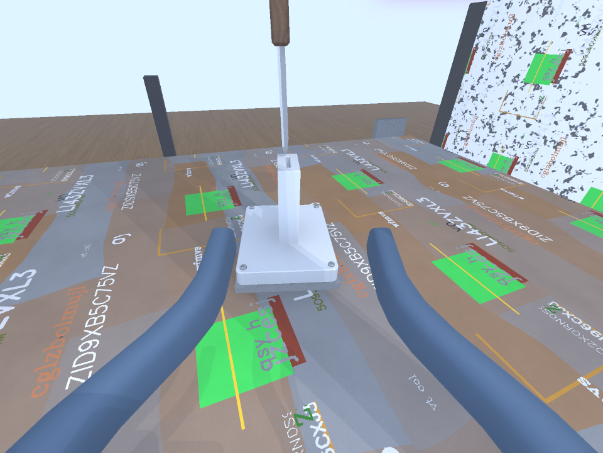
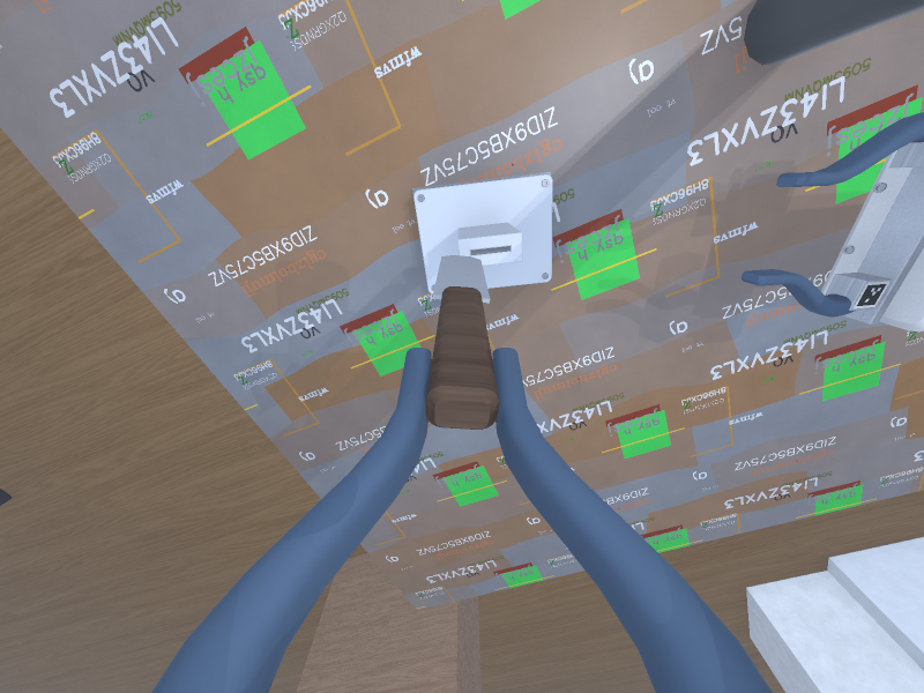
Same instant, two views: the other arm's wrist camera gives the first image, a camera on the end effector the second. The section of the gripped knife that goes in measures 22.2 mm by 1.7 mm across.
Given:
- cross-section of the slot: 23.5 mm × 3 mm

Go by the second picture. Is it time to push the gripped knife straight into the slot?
Not yet. Swing the gripped knife's back end 2° up in the image, pivoting on its tip. Turn it 11° counterclockwise, as seen from its back end. Move the gripped knife 17.2 mm right and 2.9 mm up in the image. Then slide it straight in.
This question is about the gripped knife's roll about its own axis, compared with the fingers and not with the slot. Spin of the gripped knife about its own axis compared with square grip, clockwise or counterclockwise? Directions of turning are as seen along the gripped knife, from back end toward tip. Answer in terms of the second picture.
clockwise
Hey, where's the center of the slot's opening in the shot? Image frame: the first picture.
x=288, y=161
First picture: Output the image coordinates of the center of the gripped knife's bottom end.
x=285, y=152
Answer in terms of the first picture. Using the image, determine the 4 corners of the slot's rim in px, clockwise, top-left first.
x=285, y=156, x=289, y=156, x=290, y=167, x=286, y=167
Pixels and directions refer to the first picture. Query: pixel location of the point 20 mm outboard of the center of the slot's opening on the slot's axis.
x=288, y=135
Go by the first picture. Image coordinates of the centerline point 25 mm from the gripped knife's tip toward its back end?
x=284, y=120
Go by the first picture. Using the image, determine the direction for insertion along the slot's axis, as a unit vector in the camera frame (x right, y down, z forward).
[-0.03, 0.83, 0.56]
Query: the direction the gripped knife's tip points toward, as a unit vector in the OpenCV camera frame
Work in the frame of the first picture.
[0.01, 0.83, 0.56]
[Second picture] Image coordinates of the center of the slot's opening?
x=490, y=250
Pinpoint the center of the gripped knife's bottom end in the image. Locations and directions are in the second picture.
x=461, y=256
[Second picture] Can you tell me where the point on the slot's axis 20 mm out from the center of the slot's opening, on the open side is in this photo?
x=493, y=257
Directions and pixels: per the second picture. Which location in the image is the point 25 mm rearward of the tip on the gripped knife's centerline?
x=461, y=267
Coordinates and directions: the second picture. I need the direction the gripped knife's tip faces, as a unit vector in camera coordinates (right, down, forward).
[0.00, -0.47, 0.88]
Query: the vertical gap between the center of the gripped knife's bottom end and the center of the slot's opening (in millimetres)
1.6
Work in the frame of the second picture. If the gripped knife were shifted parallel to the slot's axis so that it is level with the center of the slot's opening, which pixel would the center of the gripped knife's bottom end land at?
x=461, y=256
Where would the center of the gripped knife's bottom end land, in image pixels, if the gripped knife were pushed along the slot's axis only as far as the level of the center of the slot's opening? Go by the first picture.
x=285, y=154
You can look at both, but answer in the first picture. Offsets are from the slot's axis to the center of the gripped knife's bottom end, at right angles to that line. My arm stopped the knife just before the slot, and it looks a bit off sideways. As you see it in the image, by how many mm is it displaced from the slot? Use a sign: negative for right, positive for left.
+1.7 mm
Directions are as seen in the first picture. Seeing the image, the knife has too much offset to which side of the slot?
The left
